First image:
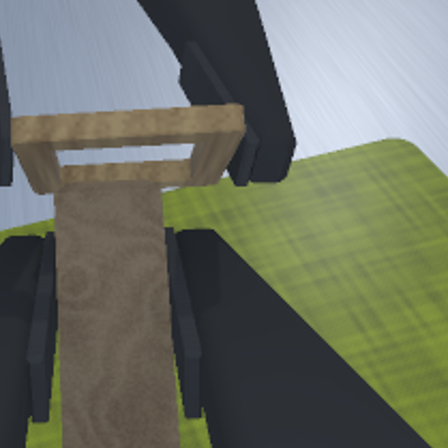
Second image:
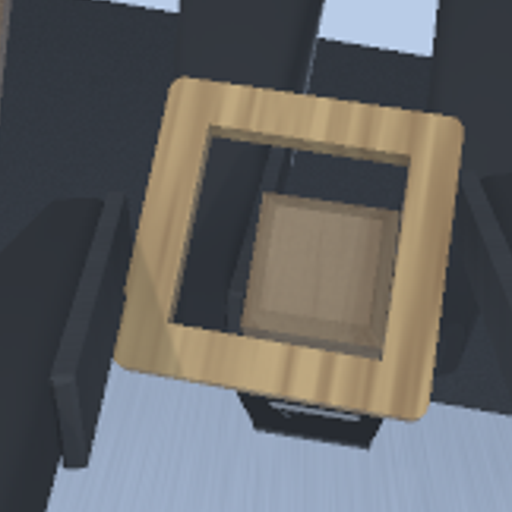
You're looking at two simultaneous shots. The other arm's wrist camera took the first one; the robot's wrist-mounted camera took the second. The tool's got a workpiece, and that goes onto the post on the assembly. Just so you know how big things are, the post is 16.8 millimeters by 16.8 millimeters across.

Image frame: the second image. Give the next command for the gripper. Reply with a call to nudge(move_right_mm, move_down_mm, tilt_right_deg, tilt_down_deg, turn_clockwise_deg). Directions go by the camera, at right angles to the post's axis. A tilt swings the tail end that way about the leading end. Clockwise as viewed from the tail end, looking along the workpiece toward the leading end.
nudge(3.4, 1.3, 0, 0, -1)
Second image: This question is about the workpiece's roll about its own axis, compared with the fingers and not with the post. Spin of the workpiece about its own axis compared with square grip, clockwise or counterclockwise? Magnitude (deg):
13 deg clockwise
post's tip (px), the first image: (106,190)
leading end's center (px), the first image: (126,167)
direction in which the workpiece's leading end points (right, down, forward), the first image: [0.04, 0.96, -0.27]
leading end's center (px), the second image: (292,246)
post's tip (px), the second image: (321,264)
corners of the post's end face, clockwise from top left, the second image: (276,205), (382,220), (368,325), (259,308)
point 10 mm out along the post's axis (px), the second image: (322,243)
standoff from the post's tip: 4 mm
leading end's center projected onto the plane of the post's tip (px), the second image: (293,253)
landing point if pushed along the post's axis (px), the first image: (127,188)
